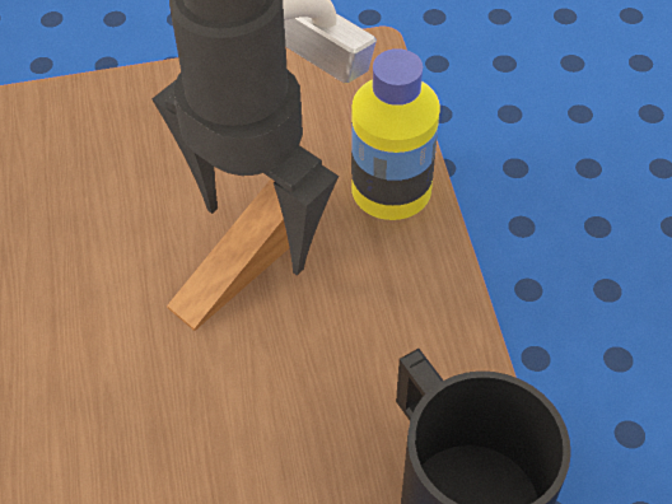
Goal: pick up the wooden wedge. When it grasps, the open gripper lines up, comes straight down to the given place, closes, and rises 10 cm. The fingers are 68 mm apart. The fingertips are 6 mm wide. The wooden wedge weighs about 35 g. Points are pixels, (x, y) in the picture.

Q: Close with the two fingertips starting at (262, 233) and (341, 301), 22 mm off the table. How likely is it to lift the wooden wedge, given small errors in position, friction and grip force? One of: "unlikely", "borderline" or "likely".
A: unlikely
